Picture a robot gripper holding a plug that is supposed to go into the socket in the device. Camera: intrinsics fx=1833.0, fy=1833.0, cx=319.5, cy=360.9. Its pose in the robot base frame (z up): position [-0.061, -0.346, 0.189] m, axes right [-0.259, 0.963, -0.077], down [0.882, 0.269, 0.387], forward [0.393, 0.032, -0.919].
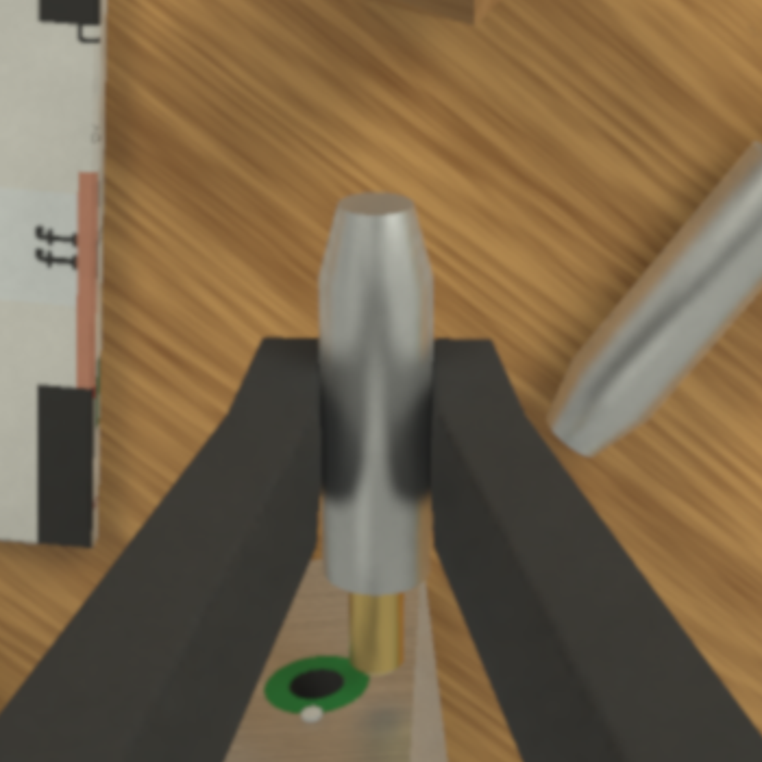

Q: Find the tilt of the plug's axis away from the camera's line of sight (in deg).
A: 58.2 degrees
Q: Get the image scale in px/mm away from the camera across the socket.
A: 5.3
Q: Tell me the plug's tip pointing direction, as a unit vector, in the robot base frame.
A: [0.96, 0.27, 0.01]
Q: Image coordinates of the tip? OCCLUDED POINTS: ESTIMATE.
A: (376,665)
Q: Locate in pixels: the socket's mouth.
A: (316,684)
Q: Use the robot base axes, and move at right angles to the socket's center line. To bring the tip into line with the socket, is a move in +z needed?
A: No
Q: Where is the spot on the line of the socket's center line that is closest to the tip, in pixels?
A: (312,659)
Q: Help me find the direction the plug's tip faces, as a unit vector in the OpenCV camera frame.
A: [0.01, 0.92, 0.38]
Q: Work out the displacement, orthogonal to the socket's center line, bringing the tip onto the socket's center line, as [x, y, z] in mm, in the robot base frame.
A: [2.5, -6.1, -1.9]
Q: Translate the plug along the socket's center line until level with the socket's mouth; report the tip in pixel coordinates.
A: (379,690)
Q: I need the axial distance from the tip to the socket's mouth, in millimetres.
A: 2.9 mm
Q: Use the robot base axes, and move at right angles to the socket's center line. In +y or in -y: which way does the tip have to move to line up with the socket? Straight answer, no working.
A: -y
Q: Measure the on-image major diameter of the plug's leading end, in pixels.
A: 38 px
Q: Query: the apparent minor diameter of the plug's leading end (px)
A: 20 px
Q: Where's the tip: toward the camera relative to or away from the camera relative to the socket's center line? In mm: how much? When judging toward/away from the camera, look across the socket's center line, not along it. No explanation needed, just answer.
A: Toward, 2.8 mm
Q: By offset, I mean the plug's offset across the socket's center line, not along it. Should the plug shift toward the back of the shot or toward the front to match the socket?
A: Toward the back
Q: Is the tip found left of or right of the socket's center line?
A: Right
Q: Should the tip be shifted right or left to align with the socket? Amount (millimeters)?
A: Left, 6.2 mm
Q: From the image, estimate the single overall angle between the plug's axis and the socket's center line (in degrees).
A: 6.7 degrees
